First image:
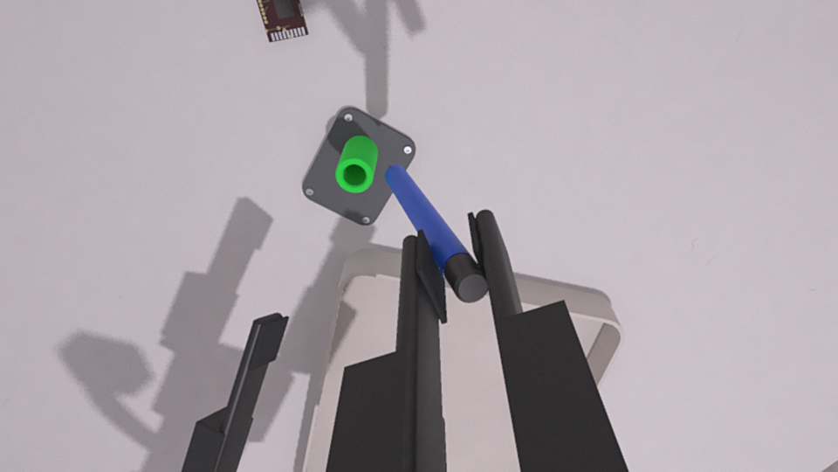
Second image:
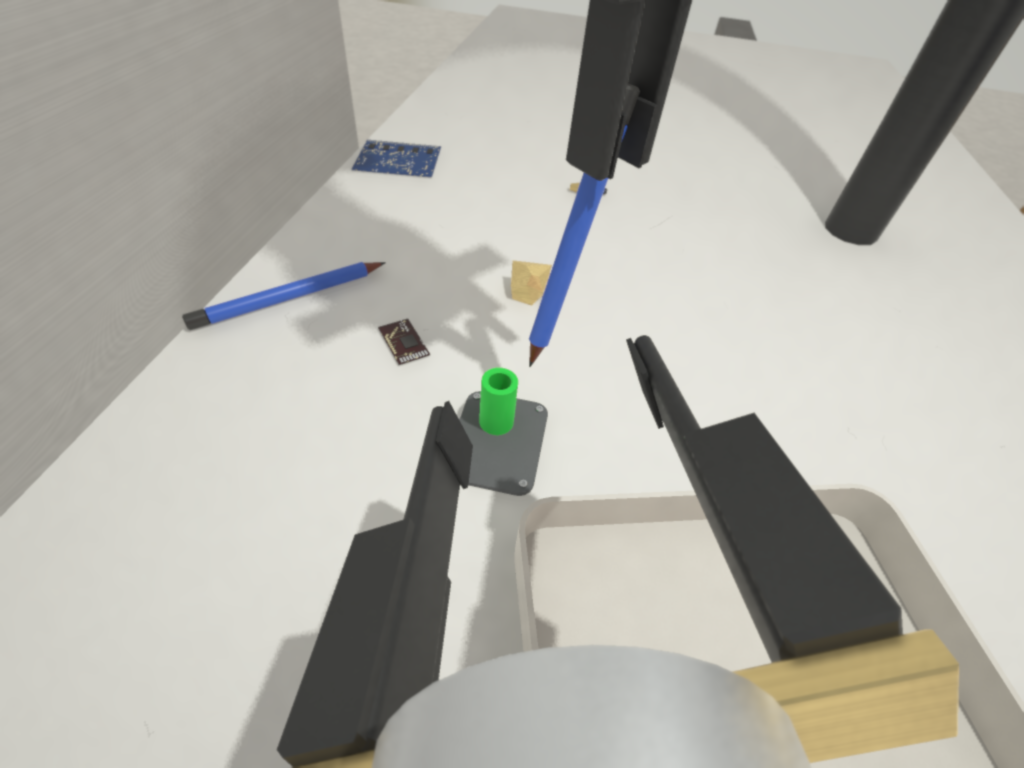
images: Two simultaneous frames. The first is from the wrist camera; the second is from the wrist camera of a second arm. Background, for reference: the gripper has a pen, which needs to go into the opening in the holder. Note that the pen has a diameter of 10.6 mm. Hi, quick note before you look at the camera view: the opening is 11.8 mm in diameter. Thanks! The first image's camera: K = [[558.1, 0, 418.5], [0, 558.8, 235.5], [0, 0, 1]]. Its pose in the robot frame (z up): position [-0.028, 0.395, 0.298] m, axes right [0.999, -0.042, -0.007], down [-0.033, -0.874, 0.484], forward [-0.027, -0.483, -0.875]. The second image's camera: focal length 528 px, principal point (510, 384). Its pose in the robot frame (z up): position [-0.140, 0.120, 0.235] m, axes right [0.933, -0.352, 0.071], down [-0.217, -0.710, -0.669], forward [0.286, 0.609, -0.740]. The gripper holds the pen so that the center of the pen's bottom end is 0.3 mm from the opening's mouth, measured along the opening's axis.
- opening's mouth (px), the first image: (354, 175)
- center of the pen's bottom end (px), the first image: (389, 166)
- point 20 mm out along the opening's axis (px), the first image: (349, 192)
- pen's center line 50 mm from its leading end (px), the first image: (410, 197)
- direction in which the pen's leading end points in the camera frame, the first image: [-0.22, -0.37, 0.90]
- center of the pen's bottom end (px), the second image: (529, 366)
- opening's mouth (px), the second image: (499, 380)
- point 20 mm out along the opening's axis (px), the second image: (502, 352)
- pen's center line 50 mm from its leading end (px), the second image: (559, 282)
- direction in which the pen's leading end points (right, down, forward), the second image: [-0.25, 0.77, 0.58]
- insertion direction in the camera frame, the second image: [-0.07, 0.67, 0.74]
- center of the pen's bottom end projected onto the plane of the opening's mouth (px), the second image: (529, 367)
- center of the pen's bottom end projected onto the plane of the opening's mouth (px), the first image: (389, 166)
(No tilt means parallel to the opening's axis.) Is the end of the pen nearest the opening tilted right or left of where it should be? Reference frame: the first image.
left
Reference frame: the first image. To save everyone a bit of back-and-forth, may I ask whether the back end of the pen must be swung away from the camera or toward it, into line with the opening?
Away
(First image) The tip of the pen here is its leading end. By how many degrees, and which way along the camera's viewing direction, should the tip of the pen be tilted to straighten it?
10° toward the camera
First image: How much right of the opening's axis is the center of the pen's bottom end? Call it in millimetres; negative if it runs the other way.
16.4
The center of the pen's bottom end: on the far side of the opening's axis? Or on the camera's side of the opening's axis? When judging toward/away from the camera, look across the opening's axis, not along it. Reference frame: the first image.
camera's side
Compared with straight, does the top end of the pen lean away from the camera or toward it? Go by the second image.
away
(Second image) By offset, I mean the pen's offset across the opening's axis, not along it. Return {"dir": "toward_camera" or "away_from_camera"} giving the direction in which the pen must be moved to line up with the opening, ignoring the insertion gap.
{"dir": "toward_camera"}
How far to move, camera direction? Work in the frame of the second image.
11.7 mm toward the camera.
